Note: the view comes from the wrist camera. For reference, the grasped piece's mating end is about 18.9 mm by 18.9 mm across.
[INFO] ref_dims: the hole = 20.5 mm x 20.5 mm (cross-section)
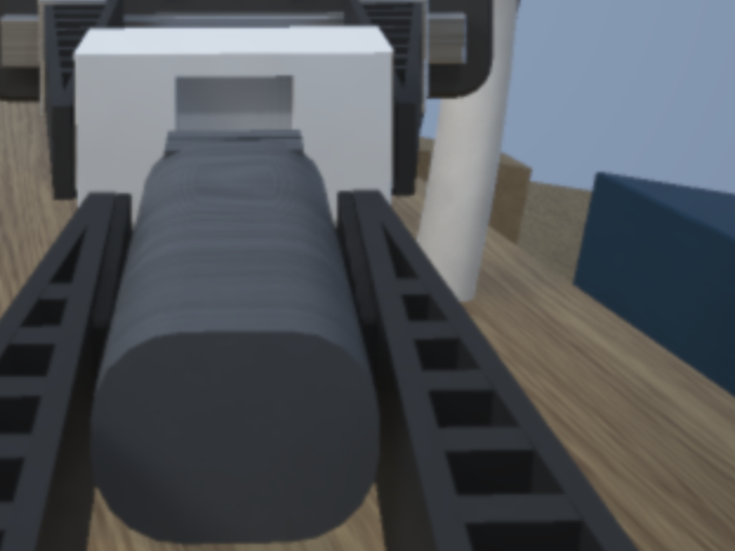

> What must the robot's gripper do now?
It's lined up and straight, so push it straight in.
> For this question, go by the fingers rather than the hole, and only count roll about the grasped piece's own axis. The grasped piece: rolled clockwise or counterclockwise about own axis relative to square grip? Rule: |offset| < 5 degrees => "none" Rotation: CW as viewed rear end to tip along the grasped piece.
none
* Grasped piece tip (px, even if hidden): x=234, y=192
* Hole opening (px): x=234, y=134
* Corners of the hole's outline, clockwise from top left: x=173, y=76, x=293, y=75, x=293, y=192, x=175, y=193
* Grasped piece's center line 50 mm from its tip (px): x=235, y=381
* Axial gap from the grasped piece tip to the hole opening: 0.028 m
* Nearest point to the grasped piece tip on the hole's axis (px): x=234, y=195
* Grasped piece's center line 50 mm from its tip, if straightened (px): x=235, y=381
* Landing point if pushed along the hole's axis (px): x=234, y=131
